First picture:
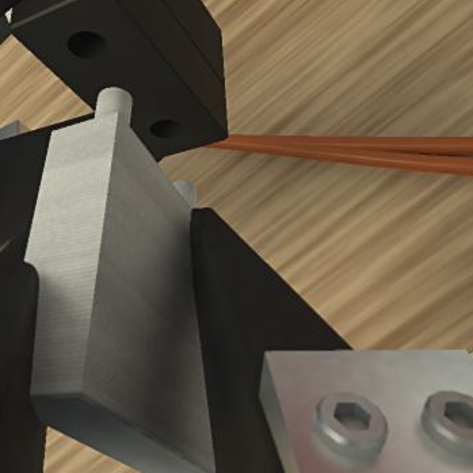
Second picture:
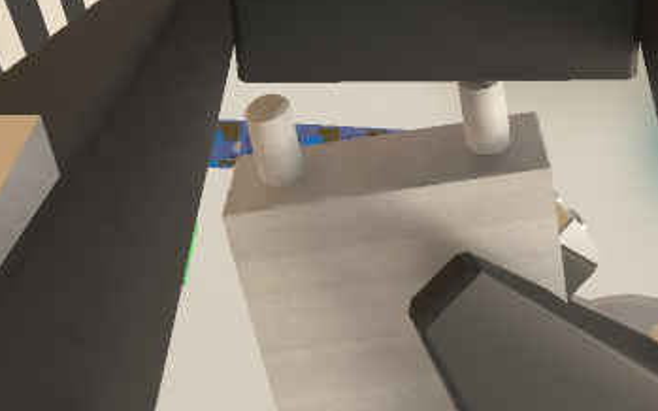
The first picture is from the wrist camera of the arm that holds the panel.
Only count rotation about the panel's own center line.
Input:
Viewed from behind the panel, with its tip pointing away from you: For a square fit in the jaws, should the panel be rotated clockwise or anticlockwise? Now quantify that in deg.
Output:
Clockwise, 28°
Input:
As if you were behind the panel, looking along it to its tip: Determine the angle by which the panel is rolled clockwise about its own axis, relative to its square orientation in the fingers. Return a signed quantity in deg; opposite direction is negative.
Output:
-28
